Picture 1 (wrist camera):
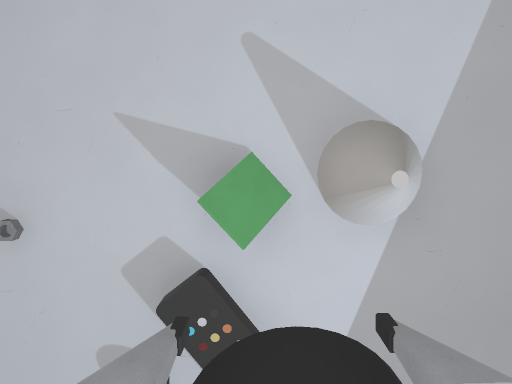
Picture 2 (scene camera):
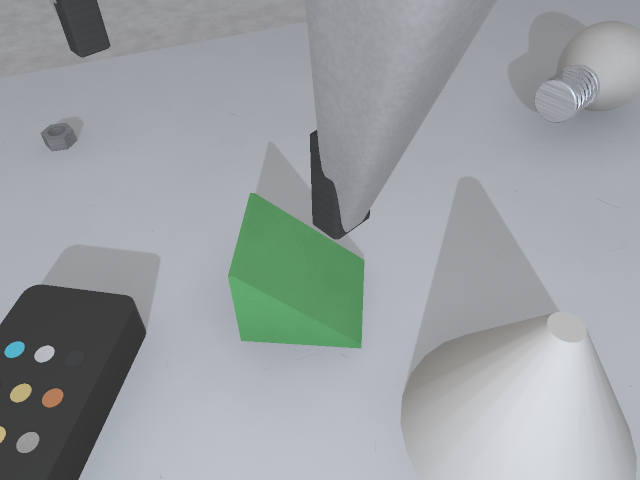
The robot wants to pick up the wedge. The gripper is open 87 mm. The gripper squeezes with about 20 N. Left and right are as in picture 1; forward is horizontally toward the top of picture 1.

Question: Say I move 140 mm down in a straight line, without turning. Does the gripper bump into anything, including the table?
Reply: Yes
